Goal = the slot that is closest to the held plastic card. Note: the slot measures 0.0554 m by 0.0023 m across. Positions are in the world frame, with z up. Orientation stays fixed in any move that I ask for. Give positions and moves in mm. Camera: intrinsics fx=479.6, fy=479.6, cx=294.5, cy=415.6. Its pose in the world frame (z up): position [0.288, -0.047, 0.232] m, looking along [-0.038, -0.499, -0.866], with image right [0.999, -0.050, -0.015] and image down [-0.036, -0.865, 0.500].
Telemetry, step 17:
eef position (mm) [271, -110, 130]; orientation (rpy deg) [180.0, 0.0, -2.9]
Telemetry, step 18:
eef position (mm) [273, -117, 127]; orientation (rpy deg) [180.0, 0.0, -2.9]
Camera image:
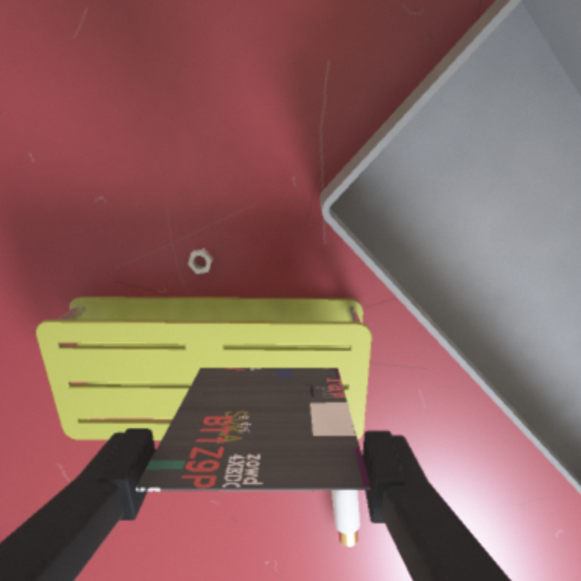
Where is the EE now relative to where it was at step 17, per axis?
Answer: [2, -7, -3]
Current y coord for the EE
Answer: -117
